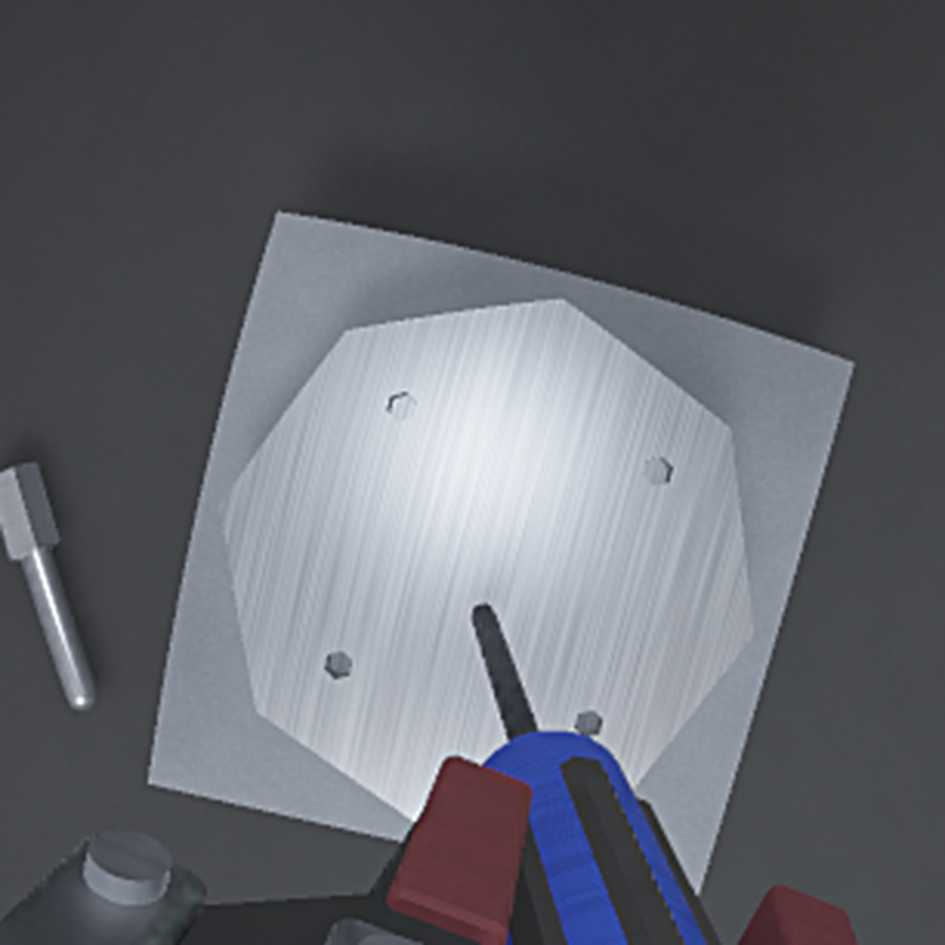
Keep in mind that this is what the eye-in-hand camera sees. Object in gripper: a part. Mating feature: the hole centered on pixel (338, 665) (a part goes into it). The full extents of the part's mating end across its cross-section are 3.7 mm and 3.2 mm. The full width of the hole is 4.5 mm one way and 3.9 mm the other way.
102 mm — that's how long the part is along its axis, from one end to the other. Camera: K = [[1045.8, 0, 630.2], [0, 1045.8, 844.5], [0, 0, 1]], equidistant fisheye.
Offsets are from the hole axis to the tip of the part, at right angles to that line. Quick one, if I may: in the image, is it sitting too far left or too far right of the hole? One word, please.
right

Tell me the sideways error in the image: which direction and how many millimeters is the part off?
Right, 21.7 mm

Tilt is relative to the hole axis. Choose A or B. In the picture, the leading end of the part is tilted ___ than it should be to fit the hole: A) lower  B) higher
B

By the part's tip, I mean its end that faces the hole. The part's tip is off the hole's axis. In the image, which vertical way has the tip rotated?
Up

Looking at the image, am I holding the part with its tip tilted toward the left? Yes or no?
Yes

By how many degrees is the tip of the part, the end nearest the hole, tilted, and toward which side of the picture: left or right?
7.0° to the left

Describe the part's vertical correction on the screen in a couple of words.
Move it down

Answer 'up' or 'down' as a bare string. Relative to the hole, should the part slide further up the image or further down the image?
down
